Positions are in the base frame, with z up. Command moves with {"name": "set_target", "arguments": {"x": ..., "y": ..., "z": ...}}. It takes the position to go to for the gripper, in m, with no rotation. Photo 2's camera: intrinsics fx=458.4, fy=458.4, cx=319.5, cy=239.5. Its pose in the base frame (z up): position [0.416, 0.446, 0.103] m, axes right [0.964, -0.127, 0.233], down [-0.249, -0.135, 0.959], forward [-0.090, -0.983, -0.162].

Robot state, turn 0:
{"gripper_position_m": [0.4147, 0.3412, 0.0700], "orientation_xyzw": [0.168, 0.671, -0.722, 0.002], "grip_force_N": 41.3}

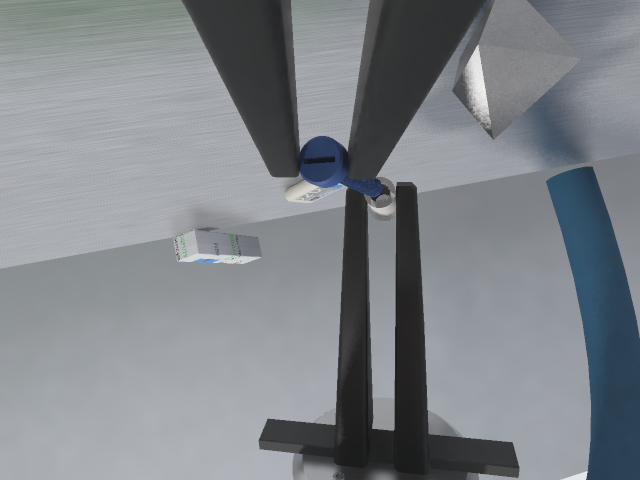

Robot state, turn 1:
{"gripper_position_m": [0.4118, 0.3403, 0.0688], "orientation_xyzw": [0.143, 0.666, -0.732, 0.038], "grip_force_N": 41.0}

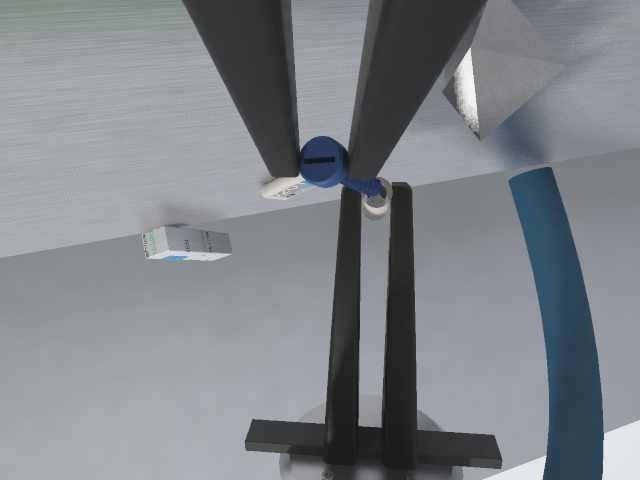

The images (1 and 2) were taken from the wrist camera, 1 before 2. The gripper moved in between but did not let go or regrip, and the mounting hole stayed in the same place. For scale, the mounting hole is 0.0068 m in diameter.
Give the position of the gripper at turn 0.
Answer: [0.4147, 0.3412, 0.0700]
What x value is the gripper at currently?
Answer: 0.4118 m
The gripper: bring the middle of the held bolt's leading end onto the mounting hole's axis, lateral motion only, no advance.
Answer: {"name": "set_target", "arguments": {"x": 0.4130, "y": 0.3403, "z": 0.0688}}
